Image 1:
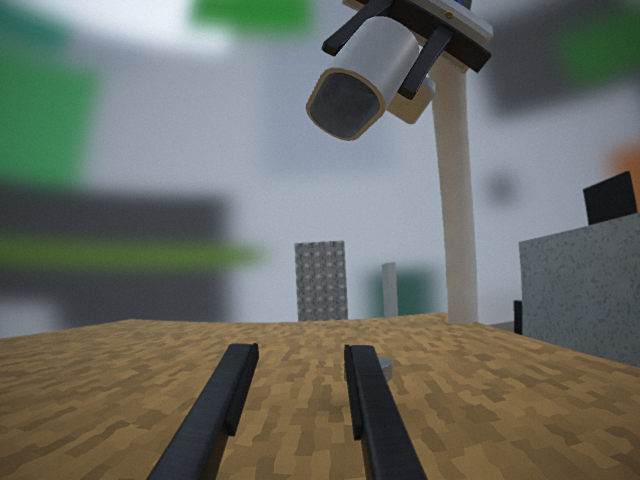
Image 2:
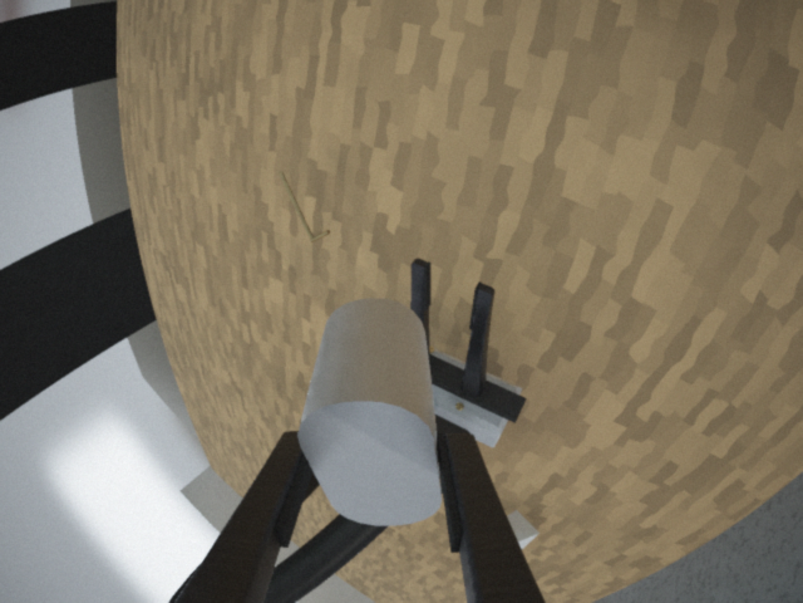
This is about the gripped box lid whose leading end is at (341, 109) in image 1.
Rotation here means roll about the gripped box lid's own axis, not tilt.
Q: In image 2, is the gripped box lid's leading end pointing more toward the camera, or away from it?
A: away
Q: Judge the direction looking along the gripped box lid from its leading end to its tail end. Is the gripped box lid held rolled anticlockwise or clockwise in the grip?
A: clockwise
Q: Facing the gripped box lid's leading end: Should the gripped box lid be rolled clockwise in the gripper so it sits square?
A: no
